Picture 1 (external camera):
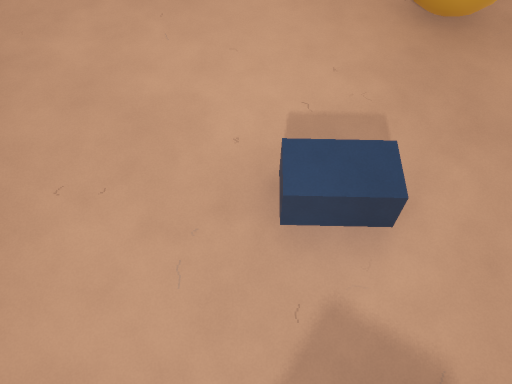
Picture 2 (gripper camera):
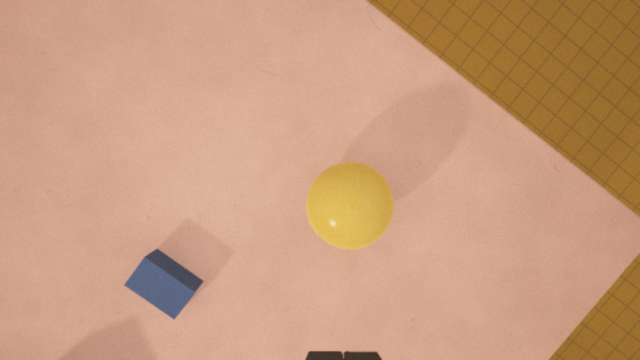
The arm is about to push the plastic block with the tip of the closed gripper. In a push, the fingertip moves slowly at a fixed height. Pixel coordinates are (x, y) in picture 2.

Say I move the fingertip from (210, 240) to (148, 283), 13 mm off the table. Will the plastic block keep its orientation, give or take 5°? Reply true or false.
false
